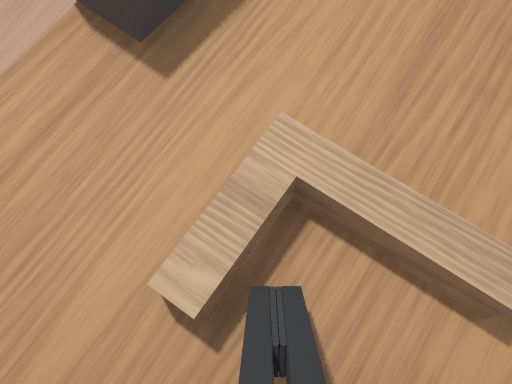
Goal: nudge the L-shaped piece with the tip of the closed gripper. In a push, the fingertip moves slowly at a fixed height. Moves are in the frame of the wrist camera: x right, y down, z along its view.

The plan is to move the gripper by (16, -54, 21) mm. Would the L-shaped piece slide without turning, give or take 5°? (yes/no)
no

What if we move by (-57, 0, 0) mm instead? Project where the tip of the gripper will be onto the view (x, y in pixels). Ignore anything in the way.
(108, 300)

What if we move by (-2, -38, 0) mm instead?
(268, 190)

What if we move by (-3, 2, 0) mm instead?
(265, 307)

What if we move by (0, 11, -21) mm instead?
(278, 356)
